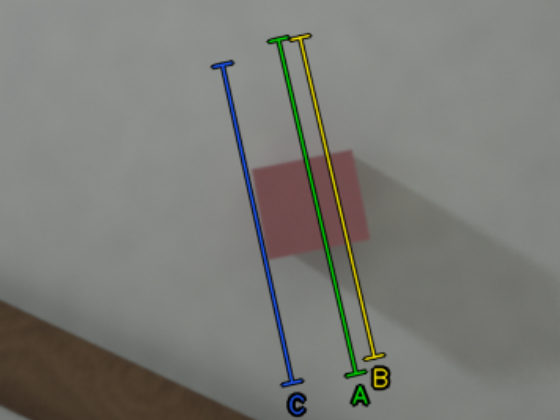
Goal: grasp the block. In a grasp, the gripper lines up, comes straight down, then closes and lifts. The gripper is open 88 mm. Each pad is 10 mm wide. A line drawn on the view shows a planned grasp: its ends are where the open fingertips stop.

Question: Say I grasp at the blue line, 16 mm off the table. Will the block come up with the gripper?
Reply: Yes
